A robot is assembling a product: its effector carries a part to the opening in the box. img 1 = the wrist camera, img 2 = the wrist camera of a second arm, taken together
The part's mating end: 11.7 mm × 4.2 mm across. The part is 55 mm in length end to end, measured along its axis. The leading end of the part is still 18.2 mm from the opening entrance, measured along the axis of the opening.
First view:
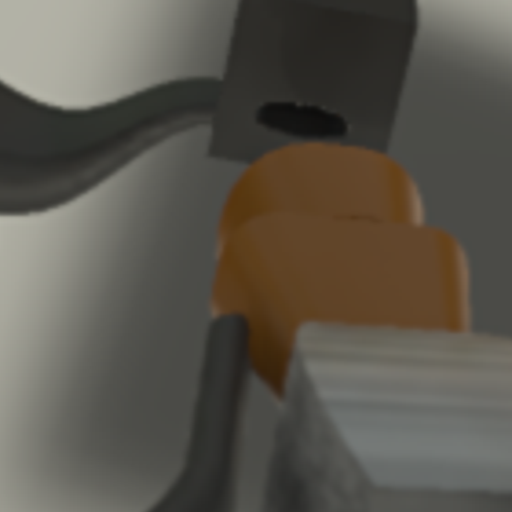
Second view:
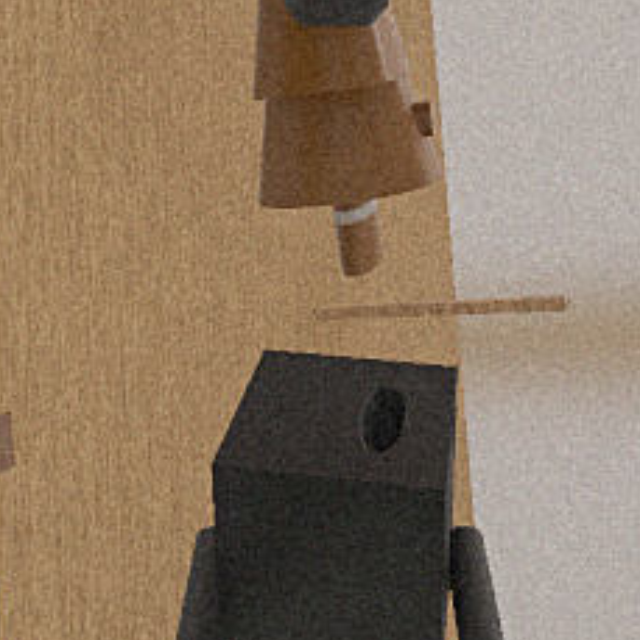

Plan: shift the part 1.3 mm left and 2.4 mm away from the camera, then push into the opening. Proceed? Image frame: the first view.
Not yet. Tilt the part's rear end 12 degrees left and 9 degrees away from the camera, pivoting on its leading end. Then make that move, and guide it straight in.

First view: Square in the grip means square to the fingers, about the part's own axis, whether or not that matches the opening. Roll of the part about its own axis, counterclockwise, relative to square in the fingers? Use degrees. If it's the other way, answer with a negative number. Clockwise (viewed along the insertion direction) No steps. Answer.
-13

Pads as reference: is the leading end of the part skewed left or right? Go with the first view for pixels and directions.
left
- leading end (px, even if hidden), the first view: [306, 192]
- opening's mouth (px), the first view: [302, 121]
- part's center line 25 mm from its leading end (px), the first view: [353, 316]
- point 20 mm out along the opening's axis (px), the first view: [292, 219]
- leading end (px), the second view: [363, 262]
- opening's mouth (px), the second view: [383, 416]
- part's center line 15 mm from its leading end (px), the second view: [343, 126]
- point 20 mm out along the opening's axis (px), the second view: [385, 253]
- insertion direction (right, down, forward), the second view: [0.00, 0.96, 0.28]
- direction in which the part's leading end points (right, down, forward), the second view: [0.14, 0.99, 0.06]
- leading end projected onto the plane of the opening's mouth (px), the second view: [362, 408]
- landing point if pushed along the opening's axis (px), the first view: [314, 105]
